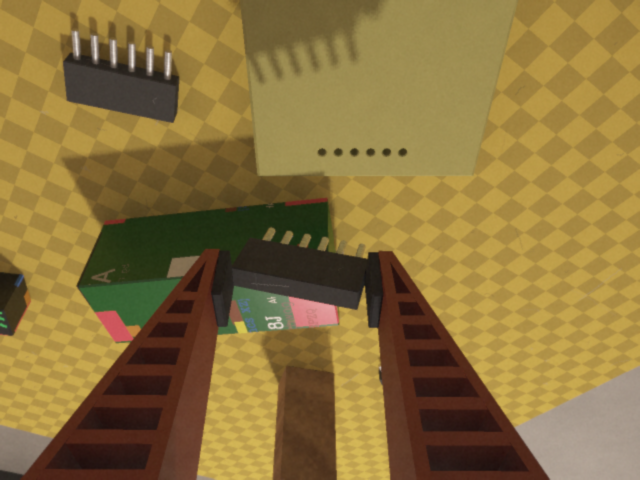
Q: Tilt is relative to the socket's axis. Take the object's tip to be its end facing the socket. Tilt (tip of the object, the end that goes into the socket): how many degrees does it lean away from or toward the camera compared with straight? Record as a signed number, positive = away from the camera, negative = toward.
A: 9°
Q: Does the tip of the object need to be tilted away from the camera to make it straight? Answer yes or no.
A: no
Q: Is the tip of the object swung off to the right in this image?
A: Yes.
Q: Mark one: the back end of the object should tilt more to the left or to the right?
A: right
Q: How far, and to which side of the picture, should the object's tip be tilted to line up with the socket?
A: 14° to the left
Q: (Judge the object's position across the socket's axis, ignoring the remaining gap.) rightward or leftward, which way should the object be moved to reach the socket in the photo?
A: rightward
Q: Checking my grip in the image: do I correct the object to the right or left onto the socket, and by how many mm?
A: Right, 14.7 mm
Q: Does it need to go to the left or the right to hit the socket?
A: right
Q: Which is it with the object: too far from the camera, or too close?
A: Too far from the camera, 3.6 mm.
